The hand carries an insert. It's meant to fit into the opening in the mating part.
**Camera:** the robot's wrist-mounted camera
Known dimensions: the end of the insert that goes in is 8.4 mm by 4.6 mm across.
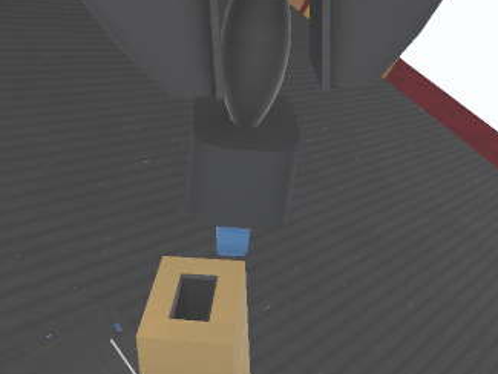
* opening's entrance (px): [194, 296]
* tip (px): [230, 239]
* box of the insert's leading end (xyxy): [217, 222, 243, 256]
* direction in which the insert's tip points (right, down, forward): [-0.07, 0.90, 0.43]
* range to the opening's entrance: 10.8 cm
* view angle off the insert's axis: 47 degrees
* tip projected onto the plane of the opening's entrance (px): [232, 284]
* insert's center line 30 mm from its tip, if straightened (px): [220, 59]
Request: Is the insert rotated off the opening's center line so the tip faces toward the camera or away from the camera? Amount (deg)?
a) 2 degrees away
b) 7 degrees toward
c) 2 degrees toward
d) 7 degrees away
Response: d
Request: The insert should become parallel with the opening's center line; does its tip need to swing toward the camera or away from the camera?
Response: toward
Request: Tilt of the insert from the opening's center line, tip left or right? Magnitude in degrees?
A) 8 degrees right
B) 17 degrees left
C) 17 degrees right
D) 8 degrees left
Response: D
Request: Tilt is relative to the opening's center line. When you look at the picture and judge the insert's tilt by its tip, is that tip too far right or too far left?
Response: The tip is too far left.
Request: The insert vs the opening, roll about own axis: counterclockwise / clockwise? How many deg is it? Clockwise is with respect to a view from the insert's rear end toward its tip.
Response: counterclockwise, 8 degrees
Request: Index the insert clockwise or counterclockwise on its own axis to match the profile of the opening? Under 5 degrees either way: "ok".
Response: clockwise
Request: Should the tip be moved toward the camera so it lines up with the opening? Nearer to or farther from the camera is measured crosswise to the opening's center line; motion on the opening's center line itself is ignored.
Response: yes
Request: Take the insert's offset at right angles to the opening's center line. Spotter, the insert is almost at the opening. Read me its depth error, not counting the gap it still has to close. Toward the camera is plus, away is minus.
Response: -2.1 mm
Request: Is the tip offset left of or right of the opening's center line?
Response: right
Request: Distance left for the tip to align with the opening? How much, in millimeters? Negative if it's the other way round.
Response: 6.2
